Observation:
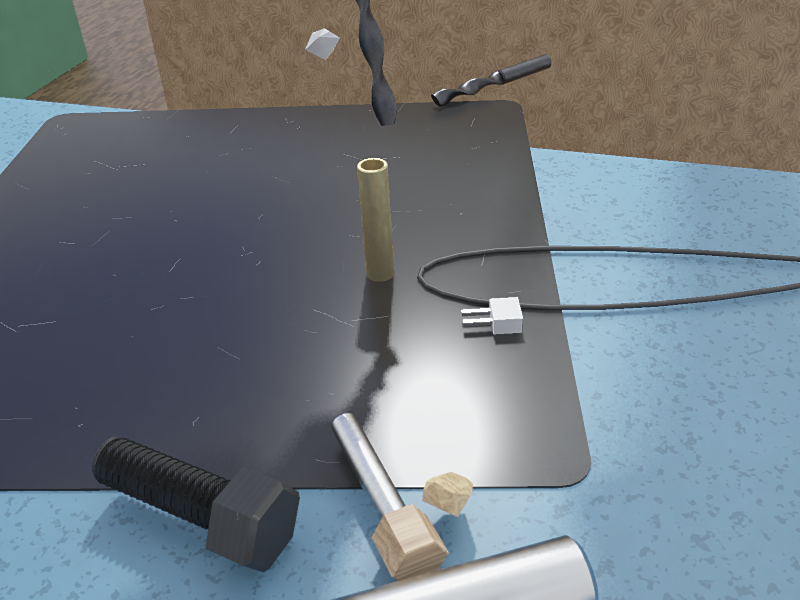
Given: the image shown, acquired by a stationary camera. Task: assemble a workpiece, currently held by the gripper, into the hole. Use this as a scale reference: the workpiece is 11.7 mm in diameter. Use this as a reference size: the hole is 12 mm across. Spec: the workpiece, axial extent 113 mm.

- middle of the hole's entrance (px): (372, 164)
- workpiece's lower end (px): (388, 124)
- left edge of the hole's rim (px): (360, 165)
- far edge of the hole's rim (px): (371, 159)
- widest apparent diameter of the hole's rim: 24 px
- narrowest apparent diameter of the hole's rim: 11 px
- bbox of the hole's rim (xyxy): [360, 159, 384, 170]
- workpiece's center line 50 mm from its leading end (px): (367, 19)
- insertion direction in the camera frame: [0.05, 0.80, 0.60]
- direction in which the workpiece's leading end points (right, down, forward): [0.20, 0.94, 0.28]
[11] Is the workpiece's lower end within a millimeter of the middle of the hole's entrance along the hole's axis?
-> no
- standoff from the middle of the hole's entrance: 18 mm
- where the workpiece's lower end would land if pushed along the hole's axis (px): (390, 157)
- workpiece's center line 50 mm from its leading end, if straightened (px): (381, 23)
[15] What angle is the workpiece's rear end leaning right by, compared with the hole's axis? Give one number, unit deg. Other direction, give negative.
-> -8
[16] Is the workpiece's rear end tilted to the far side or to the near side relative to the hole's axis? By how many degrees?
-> far side, 21 degrees
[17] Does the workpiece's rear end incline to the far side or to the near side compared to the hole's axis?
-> far side
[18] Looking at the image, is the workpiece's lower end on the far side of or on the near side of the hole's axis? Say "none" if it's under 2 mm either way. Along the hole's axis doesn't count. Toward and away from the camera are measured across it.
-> far side
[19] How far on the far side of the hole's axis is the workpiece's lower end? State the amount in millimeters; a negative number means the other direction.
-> 7
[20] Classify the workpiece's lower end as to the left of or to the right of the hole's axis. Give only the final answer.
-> right
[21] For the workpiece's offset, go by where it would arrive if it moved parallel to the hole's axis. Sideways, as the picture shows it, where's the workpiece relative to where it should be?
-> Too far right
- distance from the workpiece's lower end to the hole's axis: 11 mm
